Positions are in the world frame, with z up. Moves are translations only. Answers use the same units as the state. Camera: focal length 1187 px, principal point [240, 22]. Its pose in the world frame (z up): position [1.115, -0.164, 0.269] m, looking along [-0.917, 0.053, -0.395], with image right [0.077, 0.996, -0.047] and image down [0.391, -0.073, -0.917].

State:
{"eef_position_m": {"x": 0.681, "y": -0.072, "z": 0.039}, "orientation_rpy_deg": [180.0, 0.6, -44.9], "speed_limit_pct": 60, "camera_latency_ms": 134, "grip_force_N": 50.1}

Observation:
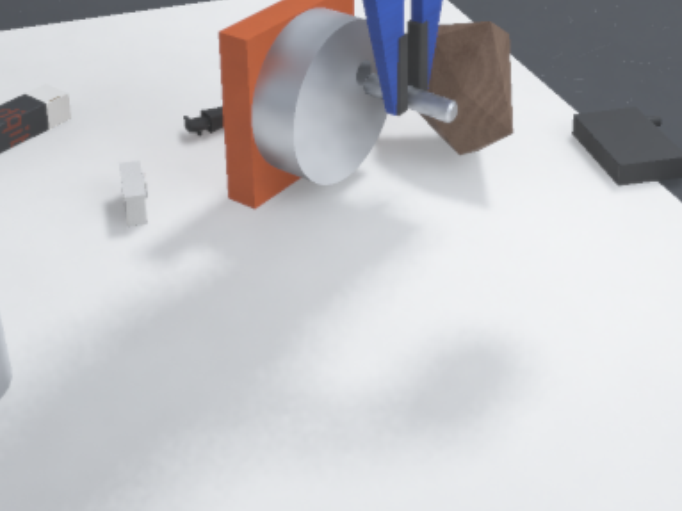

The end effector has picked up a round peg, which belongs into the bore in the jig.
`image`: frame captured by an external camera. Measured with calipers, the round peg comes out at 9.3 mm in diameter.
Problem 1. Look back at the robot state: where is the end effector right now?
{"x": 0.681, "y": -0.072, "z": 0.039}
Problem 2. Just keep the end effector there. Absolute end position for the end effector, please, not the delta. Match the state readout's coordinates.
{"x": 0.681, "y": -0.072, "z": 0.039}
